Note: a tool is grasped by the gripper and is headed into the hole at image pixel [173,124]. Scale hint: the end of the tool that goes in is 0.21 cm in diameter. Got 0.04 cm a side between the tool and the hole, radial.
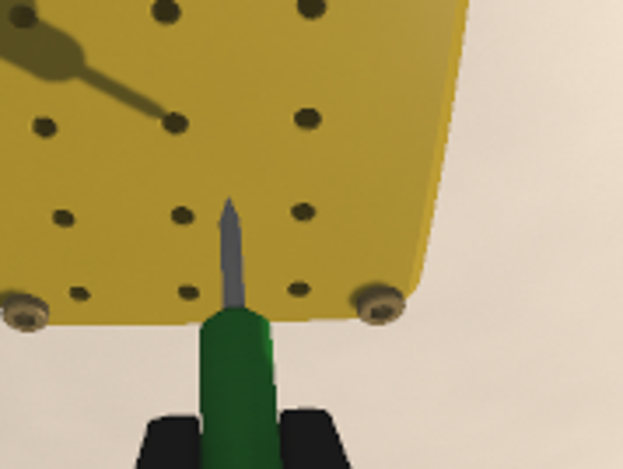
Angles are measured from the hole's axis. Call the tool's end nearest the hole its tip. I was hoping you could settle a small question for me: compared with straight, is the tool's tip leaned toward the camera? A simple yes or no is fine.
Yes
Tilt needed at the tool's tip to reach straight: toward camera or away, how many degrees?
Away, 2°
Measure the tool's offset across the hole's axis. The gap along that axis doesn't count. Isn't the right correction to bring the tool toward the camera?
Yes
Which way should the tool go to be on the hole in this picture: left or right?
left
